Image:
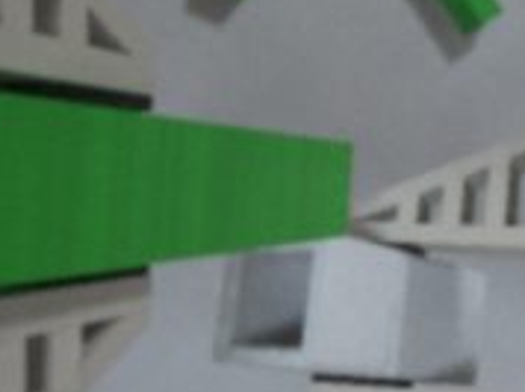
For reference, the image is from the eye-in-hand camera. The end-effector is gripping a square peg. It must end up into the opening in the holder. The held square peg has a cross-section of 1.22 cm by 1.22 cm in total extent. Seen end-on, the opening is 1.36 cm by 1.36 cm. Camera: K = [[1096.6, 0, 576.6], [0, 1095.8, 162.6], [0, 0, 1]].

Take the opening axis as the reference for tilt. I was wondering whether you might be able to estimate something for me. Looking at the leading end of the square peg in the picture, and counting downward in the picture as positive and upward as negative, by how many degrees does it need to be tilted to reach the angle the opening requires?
+8°

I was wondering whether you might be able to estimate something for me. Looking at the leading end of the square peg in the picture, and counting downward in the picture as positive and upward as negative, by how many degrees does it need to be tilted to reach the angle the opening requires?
+8°

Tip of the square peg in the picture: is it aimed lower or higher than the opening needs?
higher

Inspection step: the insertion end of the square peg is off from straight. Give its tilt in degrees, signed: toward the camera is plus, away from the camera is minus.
-26°

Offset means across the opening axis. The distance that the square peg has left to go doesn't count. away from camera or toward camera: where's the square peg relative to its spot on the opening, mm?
toward camera, 9.8 mm

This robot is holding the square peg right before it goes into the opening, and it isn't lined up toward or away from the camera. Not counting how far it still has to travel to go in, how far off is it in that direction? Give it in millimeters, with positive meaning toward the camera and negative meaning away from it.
+9.8 mm

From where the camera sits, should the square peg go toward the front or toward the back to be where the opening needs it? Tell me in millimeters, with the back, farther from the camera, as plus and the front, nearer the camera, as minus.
+9.8 mm

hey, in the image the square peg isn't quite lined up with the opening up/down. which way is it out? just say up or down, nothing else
up

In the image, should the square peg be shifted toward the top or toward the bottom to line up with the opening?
Toward the bottom

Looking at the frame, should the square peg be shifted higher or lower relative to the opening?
Lower
